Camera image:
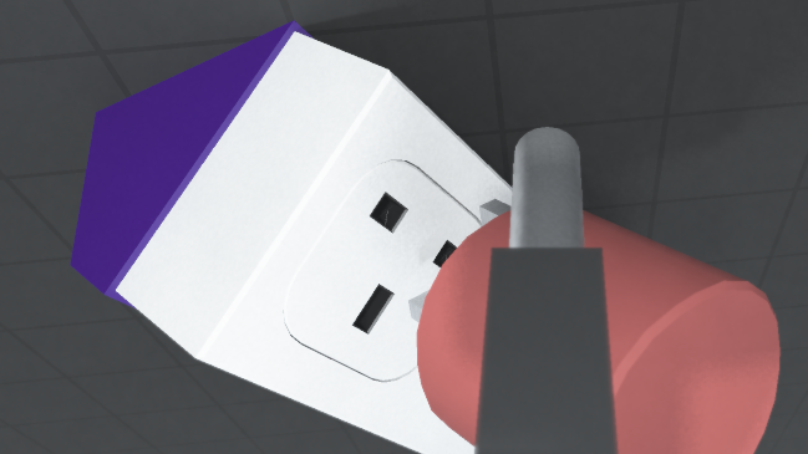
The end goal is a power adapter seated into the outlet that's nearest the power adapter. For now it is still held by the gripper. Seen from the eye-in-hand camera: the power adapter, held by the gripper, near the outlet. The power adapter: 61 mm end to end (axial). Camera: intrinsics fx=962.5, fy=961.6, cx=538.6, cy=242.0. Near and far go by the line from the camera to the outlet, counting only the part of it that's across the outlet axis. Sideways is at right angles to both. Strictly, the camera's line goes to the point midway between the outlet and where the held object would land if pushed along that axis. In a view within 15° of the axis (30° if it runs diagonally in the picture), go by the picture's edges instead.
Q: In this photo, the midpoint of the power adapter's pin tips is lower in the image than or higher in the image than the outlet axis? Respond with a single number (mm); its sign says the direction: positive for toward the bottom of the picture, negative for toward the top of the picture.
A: -5.1

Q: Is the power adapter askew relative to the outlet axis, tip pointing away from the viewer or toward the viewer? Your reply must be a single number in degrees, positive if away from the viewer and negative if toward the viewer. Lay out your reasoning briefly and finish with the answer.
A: If it were straight, the power adapter would be seen about 51° from end-on
It's seen about 44° from end-on
Its back end leans 51 - 44 = 7° toward the viewer, so its tip points away from the viewer
=> +7

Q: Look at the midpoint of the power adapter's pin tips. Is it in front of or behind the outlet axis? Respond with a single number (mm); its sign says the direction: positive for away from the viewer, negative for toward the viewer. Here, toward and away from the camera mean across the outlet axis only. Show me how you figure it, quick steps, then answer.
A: Tip at (456,283), outlet at (394,277)
Gap along the axis ≈ 10.0 mm
Pushed straight in, it lands at (423,264)
Its miss has a component of 17.7 px away from the viewer
Scale that way ≈ 3.37 px/mm
Offset = 17.7 / 3.37 = 5.3 mm
=> +5.3

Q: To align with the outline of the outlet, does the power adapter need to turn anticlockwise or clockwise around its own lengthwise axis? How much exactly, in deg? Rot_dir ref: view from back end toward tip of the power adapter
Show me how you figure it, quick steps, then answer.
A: Across its tip, its midline runs from (408,308) to (501,259)
Matched to the outlet, that would run from (424,333) to (488,234)
So it's rolled about 38° clockwise
=> anticlockwise, 38°

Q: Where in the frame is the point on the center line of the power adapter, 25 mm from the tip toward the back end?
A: (540,332)

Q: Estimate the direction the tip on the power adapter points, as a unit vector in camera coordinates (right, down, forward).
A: [-0.65, -0.32, 0.68]

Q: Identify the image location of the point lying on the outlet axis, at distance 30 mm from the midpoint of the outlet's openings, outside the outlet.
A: (501,341)

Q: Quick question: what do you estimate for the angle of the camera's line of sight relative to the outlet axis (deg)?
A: 48°

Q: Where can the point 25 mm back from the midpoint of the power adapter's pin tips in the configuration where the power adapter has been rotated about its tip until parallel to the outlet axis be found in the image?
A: (549,337)
